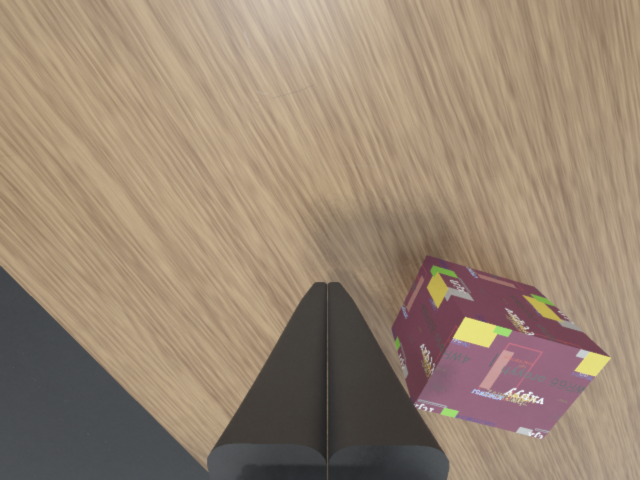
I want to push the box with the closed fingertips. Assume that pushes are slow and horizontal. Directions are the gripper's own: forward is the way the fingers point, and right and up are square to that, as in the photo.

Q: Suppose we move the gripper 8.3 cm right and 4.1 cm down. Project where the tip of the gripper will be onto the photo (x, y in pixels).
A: (486, 363)

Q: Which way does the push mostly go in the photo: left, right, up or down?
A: right

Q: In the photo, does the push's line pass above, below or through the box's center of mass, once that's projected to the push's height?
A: Through it

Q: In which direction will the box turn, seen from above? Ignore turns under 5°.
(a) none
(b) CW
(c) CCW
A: a

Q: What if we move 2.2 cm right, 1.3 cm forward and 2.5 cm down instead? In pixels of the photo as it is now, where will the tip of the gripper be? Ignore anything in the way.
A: (367, 323)
